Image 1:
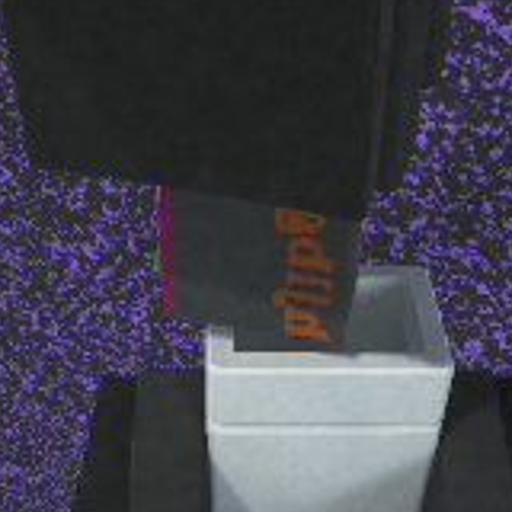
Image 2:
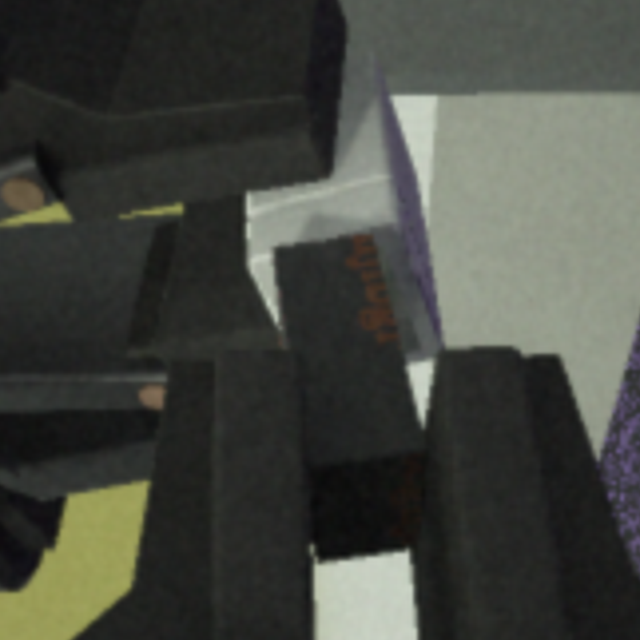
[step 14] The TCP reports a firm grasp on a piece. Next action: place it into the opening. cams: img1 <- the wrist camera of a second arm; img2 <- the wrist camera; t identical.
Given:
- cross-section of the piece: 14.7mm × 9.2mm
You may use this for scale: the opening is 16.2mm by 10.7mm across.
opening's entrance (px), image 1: (325, 312)
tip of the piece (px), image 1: (263, 302)
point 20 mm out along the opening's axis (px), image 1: (342, 103)
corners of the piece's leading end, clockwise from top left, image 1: (194, 265), (356, 287), (340, 345), (163, 320)
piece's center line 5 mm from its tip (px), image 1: (264, 251)
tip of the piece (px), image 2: (324, 294)
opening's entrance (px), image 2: (351, 312)
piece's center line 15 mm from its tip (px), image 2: (350, 417)
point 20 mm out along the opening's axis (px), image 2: (366, 481)
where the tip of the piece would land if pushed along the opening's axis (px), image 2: (323, 279)
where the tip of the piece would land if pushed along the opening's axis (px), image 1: (262, 320)

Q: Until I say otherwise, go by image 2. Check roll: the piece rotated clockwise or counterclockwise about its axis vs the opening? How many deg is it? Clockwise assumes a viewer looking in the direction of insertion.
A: 15° clockwise

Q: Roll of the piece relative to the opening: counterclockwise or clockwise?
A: clockwise

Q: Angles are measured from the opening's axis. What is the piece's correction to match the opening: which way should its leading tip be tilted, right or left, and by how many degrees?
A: Right, 6 degrees

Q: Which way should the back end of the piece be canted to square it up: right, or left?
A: It should be canted left.

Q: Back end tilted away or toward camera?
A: toward

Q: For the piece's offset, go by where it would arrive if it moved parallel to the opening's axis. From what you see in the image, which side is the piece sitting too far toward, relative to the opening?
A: The left

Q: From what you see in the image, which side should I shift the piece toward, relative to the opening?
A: The right

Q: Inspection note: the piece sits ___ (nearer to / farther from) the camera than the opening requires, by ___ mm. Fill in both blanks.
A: Nearer to, 5.1 mm

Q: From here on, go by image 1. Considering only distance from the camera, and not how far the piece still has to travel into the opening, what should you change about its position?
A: Move it farther from the camera

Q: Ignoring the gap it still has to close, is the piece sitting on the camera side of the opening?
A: Yes
